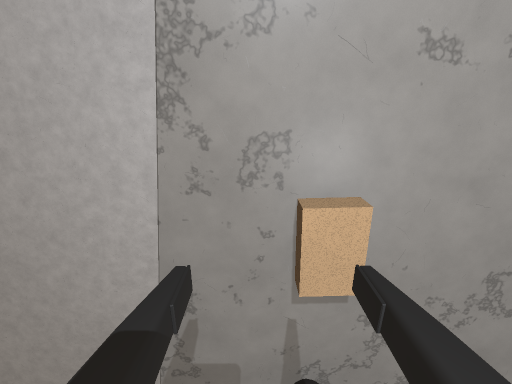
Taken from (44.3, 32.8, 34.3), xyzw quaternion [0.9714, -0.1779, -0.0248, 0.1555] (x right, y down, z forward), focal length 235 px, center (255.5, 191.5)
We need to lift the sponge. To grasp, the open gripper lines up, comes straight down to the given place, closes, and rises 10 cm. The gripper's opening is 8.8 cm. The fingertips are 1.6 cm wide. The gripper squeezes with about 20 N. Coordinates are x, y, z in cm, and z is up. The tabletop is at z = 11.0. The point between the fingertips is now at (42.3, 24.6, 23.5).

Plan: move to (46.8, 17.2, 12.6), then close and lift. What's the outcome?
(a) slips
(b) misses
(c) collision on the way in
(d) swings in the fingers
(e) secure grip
e

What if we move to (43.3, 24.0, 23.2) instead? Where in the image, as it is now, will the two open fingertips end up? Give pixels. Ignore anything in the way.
(215, 274) and (371, 273)

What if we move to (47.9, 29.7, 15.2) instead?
(254, 136) and (365, 136)

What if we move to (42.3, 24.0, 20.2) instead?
(207, 251) and (335, 251)

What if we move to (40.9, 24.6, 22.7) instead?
(174, 275) and (325, 274)
